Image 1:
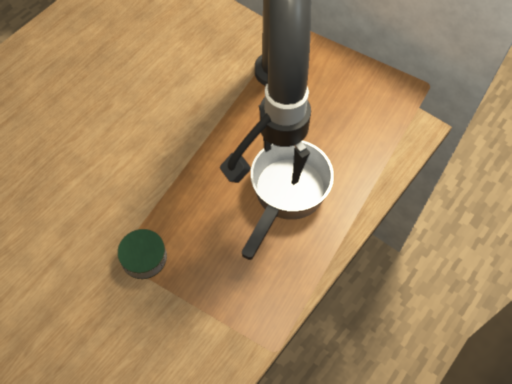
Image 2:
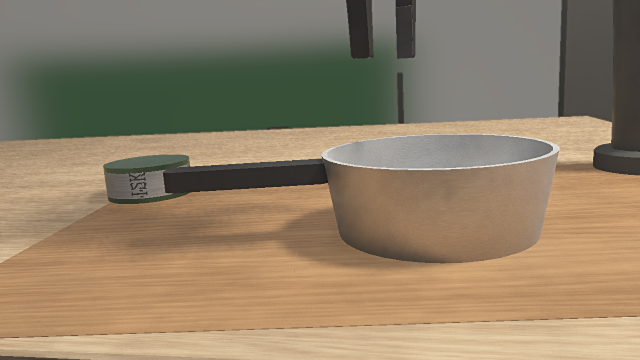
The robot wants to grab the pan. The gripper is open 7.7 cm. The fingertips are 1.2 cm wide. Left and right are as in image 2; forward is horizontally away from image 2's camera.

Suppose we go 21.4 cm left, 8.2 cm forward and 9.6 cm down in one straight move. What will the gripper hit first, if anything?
Nothing
